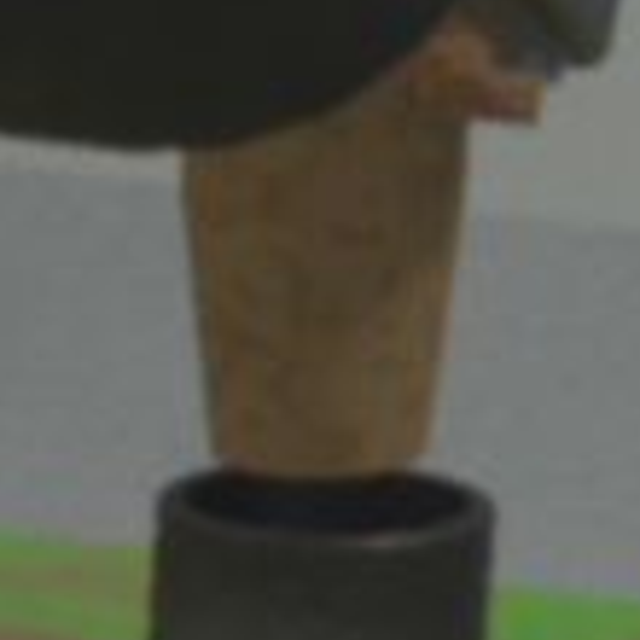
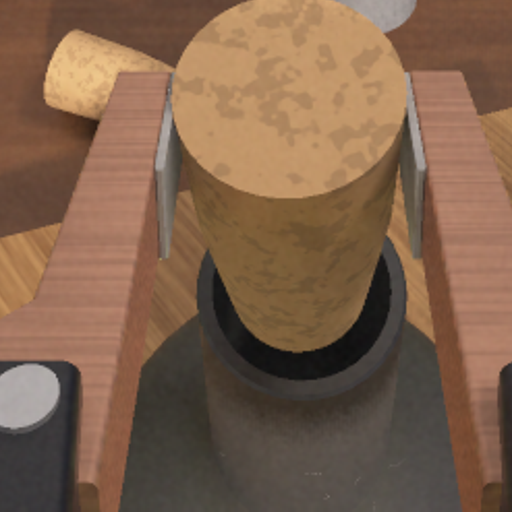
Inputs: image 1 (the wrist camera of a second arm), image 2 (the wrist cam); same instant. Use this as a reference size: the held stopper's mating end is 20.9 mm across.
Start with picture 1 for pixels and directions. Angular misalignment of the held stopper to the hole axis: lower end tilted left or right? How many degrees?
Right, 3°
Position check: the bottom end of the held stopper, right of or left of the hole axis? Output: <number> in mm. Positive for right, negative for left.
-0.9
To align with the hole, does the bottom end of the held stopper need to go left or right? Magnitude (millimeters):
Right, 0.9 mm
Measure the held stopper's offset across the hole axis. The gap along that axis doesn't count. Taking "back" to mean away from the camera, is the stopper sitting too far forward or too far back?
too far forward
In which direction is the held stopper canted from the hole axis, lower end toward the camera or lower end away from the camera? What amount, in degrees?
Away, 1°
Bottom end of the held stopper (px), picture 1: (319,448)
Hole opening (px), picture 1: (328,498)
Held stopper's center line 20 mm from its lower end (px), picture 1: (324,190)
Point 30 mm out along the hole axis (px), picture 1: (354,110)
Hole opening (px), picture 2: (301,285)
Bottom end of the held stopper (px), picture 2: (298,279)
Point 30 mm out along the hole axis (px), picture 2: (303,140)
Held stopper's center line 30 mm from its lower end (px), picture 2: (291,139)
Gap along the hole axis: 4.1 mm
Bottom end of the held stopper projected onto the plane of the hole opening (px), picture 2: (298,296)
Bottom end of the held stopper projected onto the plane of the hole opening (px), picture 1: (316,500)
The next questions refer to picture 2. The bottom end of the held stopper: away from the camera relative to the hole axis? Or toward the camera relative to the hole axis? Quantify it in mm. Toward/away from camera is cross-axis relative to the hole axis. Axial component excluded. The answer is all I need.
Toward, 1.3 mm
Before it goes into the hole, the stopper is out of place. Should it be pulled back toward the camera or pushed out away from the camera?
Pushed out
